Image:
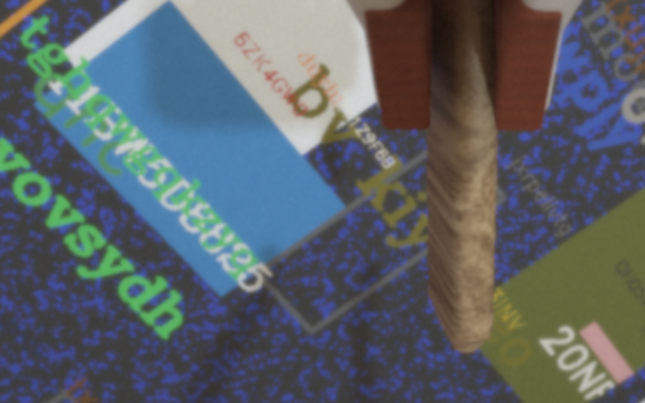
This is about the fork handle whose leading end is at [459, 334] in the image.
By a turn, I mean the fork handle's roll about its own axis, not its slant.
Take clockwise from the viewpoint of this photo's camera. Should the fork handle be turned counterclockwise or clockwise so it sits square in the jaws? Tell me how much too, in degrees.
clockwise, 19 deg

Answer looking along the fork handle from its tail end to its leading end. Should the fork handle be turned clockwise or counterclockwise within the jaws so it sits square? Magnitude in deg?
clockwise, 19 deg
